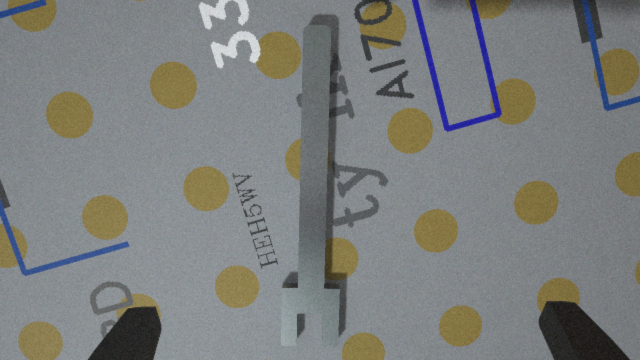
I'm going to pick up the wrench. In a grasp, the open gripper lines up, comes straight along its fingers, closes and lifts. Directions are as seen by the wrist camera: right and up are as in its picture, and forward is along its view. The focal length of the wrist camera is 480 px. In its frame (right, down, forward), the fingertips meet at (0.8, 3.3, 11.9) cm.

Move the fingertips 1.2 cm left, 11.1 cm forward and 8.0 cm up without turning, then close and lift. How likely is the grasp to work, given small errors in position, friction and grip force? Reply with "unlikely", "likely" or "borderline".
borderline

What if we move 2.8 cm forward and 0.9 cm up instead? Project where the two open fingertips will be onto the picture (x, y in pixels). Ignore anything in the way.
(189, 259) and (499, 255)

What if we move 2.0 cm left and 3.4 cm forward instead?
(131, 285) and (429, 281)

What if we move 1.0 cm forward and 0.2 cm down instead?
(171, 313) and (525, 308)

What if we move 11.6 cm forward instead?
(238, 248) and (432, 246)
